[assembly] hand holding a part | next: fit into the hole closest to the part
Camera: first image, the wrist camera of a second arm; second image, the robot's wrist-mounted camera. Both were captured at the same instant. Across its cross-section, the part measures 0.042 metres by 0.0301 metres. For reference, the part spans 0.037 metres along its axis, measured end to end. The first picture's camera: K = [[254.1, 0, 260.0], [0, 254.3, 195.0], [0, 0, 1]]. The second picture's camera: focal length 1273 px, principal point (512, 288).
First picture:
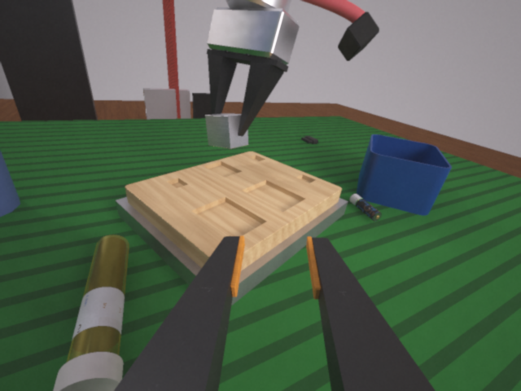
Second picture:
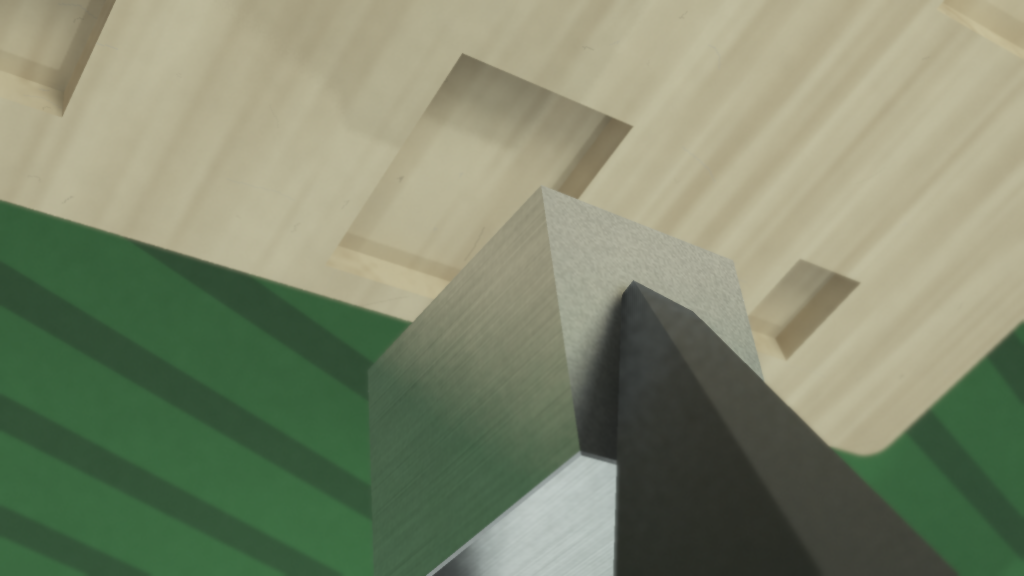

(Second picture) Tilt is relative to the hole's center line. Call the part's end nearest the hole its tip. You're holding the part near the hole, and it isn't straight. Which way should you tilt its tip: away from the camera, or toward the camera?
away
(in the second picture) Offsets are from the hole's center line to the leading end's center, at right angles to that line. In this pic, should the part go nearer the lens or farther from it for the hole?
Farther
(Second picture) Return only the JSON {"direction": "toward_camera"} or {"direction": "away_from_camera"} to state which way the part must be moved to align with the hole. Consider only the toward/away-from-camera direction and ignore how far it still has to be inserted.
{"direction": "away_from_camera"}
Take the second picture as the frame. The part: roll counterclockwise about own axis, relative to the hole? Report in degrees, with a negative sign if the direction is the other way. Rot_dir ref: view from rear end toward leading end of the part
0
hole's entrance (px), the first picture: (222, 168)
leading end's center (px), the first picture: (228, 145)
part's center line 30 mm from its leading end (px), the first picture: (226, 120)
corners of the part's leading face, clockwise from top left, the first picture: (208, 145), (226, 141), (248, 144), (230, 148)
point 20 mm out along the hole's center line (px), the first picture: (223, 154)
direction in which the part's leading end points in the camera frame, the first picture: [0.03, 0.93, 0.37]
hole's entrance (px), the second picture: (476, 196)
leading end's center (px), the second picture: (543, 315)
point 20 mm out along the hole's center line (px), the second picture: (502, 282)
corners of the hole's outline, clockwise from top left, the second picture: (462, 53), (633, 126), (489, 316), (325, 265)
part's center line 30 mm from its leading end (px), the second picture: (571, 517)
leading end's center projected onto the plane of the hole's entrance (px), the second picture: (492, 158)
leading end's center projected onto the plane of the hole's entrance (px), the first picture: (227, 170)
